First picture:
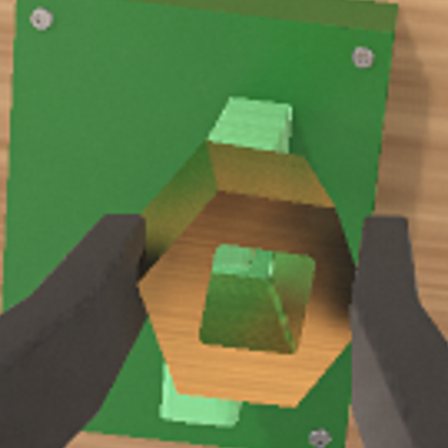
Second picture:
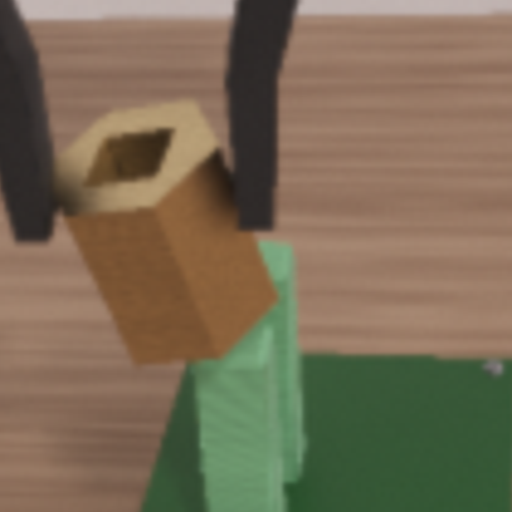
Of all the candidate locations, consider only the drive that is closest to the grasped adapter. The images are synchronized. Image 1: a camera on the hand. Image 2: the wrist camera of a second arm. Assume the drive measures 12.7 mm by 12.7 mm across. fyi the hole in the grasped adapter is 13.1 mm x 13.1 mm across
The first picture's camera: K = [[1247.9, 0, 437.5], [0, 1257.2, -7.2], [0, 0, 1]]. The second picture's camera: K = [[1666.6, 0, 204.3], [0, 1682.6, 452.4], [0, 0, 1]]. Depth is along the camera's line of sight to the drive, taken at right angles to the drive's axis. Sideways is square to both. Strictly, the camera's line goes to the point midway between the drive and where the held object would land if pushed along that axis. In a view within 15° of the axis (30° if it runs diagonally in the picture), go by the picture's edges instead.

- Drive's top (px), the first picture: x=213, y=232
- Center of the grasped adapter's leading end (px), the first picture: x=237, y=232
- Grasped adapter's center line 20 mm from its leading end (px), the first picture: x=249, y=271
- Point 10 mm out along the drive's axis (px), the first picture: x=201, y=259
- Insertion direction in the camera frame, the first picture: [0.01, -0.23, 0.97]
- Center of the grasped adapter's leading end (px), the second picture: x=196, y=308
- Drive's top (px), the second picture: x=232, y=340
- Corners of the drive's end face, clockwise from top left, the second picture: x=208, y=323, x=267, y=324, x=258, y=357, x=198, y=356
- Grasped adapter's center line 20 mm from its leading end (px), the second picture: x=156, y=217
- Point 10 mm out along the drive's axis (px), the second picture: x=228, y=290
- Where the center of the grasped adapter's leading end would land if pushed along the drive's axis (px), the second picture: x=200, y=354
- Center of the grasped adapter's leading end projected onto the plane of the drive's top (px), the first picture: x=246, y=208
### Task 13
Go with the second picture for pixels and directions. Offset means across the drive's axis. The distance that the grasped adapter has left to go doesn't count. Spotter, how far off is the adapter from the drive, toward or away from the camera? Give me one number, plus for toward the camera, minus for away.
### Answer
+3.6 mm
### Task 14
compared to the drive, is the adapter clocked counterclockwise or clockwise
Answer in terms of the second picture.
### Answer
clockwise
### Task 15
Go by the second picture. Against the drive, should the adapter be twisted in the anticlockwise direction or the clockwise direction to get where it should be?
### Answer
anticlockwise
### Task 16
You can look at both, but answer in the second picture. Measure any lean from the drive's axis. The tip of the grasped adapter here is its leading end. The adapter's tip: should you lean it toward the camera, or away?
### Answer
toward
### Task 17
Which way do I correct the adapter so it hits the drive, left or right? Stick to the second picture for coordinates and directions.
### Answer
right
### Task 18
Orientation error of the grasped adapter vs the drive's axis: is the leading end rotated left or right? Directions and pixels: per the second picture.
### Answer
Right
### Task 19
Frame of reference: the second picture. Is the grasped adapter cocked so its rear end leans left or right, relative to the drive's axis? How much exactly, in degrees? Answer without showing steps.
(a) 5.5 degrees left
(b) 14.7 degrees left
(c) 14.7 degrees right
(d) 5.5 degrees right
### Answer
b
